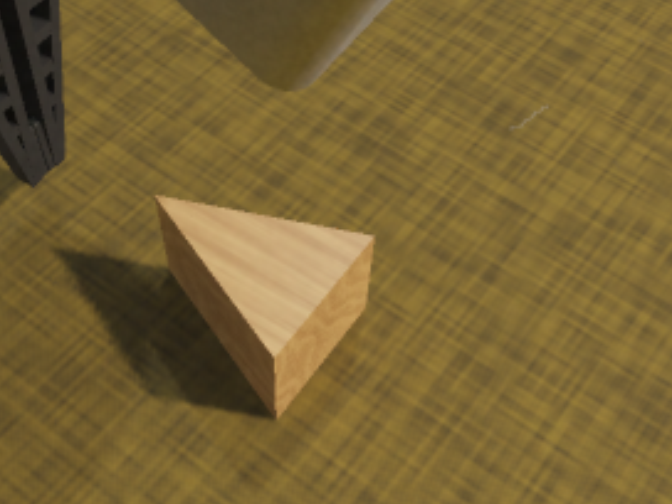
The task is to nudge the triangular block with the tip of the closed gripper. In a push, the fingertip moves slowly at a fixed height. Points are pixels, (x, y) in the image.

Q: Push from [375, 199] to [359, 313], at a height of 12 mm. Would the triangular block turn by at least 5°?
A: Yes.

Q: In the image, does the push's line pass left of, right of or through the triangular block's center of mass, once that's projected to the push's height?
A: Right of it

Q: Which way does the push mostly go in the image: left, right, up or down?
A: down
